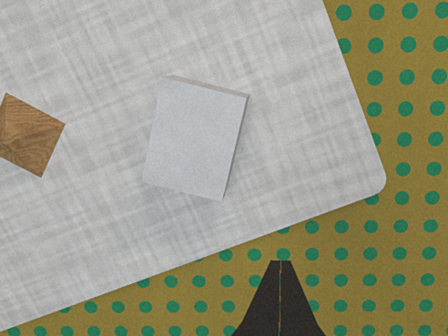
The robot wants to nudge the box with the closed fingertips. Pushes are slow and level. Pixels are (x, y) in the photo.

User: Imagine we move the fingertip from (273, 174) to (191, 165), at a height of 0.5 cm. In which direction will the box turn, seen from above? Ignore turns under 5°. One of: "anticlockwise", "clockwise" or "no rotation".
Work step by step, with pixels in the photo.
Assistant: In the photo, it goes mostly left.
The center of mass is at (197, 137).
The push's line passes below the center of mass.
Pushing left, below the center of mass, turns it clockwise.
Answer: clockwise
